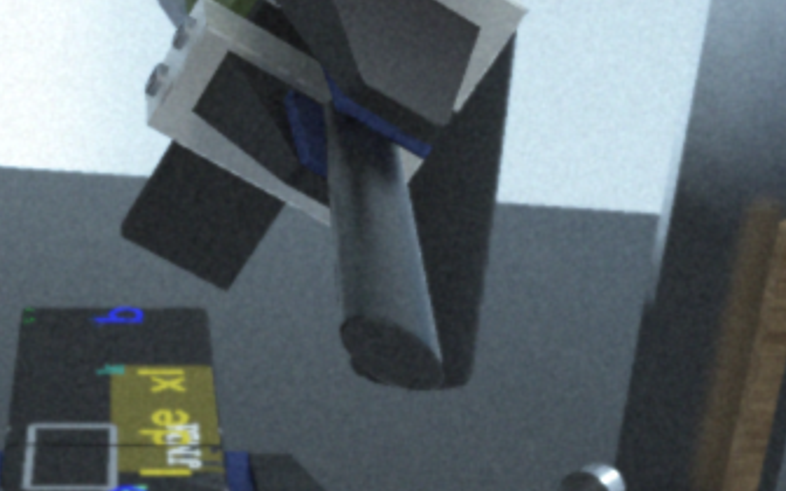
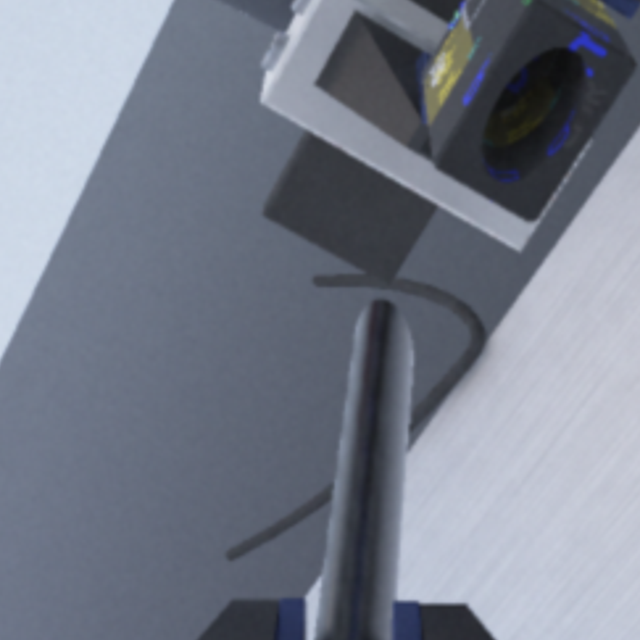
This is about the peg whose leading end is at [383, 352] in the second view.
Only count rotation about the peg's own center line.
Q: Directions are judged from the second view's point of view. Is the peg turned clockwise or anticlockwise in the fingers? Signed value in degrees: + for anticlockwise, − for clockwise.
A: 4
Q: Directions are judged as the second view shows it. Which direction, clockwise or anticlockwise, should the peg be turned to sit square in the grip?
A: clockwise
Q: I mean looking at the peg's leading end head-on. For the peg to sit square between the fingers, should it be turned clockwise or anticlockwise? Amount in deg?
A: 4 deg anticlockwise
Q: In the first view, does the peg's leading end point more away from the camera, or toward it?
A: toward
